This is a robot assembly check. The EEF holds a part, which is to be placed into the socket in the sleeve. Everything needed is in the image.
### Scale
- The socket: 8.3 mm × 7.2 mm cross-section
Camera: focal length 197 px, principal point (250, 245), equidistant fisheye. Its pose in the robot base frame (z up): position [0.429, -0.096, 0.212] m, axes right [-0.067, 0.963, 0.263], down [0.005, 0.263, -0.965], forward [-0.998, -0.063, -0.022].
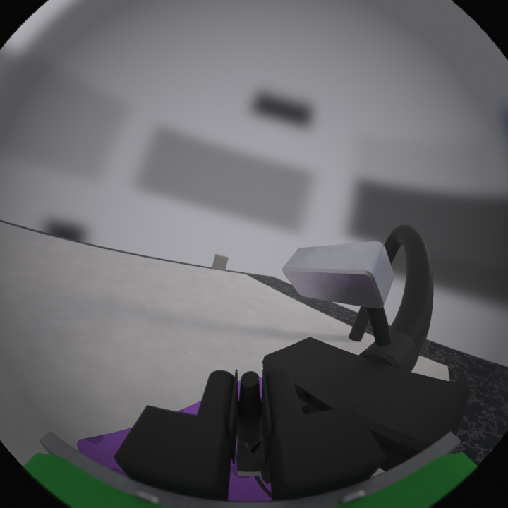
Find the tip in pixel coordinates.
(250, 445)
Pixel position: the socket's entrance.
(253, 445)
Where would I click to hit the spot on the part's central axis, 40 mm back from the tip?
(249, 392)
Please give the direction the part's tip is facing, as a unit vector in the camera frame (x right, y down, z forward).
[0.00, 1.00, -0.01]
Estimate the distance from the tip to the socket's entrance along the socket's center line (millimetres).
0 mm
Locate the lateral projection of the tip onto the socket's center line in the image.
(253, 445)
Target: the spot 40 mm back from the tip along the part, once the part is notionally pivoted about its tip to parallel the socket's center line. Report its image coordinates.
(250, 392)
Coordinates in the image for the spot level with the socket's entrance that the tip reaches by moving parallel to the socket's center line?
(250, 445)
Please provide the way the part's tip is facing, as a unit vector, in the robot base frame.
[0.02, 0.27, -0.96]
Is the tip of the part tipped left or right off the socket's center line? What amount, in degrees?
right, 0.1°
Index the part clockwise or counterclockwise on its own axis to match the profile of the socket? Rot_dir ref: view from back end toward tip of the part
counterclockwise
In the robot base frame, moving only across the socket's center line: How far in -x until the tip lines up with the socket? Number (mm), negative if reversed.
0
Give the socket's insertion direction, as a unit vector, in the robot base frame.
[0.02, 0.26, -0.96]
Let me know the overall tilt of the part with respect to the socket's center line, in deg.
0.1°
